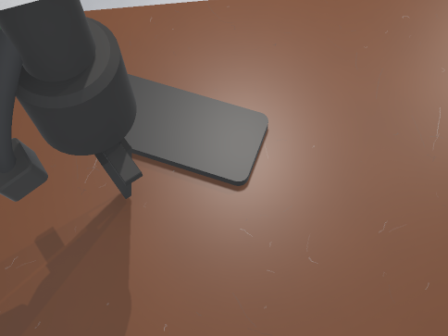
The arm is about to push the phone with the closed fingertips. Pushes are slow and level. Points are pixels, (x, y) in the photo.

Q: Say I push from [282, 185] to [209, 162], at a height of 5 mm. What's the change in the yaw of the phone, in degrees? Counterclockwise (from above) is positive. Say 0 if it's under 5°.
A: -9
